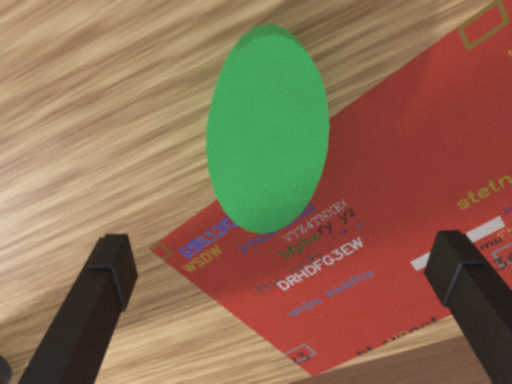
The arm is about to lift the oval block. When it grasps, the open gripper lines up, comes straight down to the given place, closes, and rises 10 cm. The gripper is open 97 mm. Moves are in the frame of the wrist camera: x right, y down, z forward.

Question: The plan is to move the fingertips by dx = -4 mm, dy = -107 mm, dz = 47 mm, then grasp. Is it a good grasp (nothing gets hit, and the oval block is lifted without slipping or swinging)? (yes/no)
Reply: no

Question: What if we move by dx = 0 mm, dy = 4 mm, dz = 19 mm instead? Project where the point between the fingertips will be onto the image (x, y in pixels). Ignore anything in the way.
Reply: [278, 255]

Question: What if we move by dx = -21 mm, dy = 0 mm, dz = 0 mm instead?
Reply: [218, 253]

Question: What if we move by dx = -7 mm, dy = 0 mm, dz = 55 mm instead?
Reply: [260, 233]

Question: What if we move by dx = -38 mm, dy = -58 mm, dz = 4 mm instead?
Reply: [171, 80]
